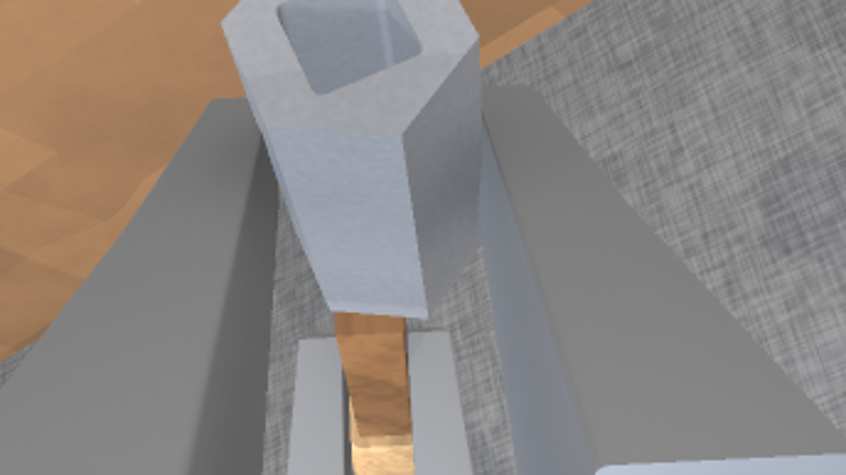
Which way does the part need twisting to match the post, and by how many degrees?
Clockwise, 21°
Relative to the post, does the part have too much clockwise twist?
No.
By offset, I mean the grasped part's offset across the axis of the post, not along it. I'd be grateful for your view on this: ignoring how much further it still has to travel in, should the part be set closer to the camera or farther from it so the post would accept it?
farther
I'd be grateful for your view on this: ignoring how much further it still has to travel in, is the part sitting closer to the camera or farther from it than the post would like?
closer
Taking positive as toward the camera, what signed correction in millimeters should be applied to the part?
-3 mm
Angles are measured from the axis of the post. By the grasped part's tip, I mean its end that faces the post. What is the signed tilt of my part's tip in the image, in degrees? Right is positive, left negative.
2°
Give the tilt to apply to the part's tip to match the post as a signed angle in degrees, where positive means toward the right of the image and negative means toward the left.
-2°
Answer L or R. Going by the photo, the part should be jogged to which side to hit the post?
L
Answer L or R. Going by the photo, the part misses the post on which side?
R
